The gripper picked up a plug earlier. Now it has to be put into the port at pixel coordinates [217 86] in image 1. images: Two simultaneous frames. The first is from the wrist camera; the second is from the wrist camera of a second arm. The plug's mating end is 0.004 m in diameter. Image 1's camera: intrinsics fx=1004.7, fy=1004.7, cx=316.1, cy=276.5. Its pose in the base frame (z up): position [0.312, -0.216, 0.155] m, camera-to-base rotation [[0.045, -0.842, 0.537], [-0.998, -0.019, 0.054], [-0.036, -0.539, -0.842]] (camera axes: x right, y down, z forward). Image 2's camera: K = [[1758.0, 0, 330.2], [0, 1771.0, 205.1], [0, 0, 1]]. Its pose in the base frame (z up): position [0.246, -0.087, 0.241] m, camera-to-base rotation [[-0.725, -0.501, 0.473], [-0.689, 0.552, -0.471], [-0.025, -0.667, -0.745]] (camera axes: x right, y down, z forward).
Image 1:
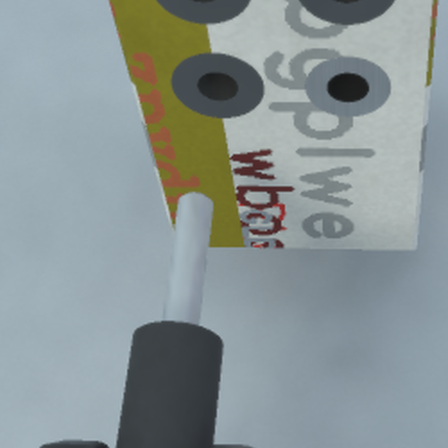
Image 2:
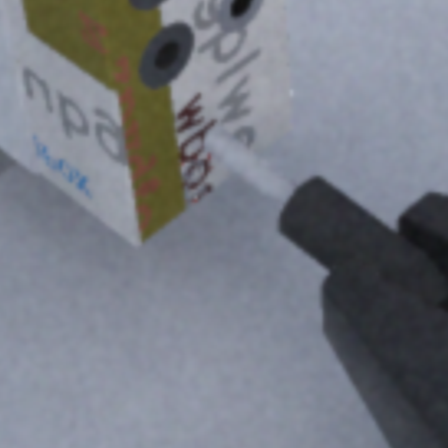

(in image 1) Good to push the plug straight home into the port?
No. Swing the plug's tail end 3° toward the viewer, pivoting on its tip. Move the plug 0.7 mm to the right and 7.6 mm toward the viewer. Then push it straight in.
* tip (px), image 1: [196, 199]
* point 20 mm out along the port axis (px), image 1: [198, 231]
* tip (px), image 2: [210, 136]
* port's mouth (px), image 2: [166, 55]
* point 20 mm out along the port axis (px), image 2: [267, 124]
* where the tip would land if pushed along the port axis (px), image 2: [159, 101]
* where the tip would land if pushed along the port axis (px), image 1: [206, 128]
